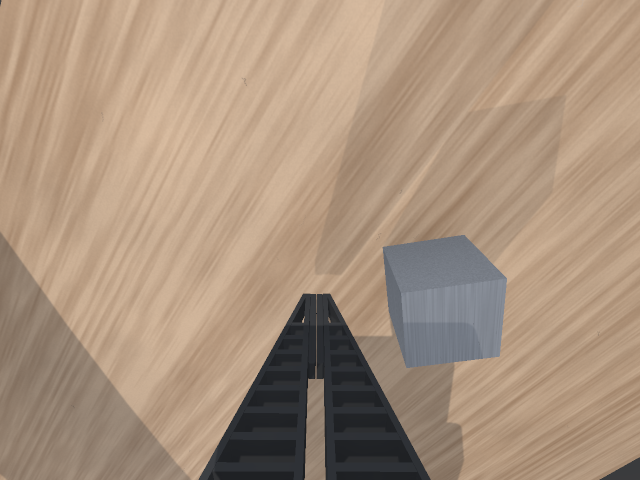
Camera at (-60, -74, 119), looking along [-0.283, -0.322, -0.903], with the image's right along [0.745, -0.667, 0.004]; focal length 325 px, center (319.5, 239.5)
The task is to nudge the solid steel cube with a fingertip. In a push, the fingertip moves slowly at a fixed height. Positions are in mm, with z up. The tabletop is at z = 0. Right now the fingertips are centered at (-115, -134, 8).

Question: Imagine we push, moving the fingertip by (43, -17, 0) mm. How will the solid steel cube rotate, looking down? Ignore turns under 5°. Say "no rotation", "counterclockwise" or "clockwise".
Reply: clockwise
